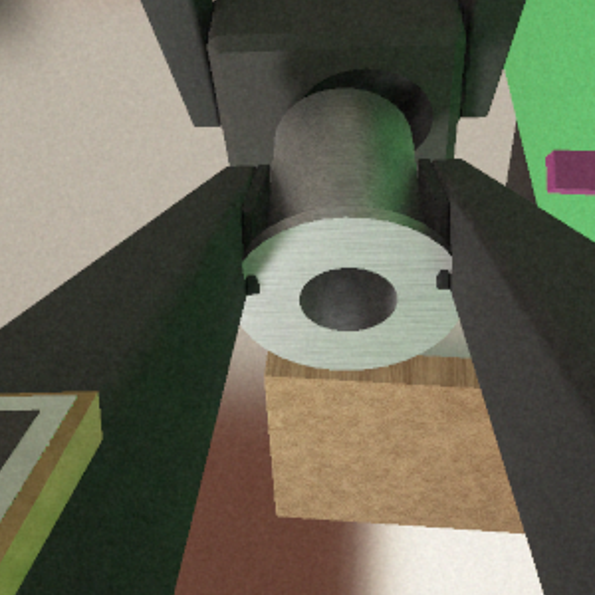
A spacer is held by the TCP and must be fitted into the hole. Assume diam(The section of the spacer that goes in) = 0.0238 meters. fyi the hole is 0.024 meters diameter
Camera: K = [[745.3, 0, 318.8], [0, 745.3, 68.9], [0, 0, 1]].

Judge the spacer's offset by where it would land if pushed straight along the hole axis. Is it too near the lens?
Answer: No
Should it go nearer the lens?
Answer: Yes
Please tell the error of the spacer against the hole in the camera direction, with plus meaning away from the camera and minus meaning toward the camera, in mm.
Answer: +2 mm
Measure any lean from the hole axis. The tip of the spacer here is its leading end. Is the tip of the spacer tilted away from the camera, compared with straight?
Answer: Yes
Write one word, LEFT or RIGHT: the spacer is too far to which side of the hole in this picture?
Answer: LEFT
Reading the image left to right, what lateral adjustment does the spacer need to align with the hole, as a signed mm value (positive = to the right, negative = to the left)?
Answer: +4 mm
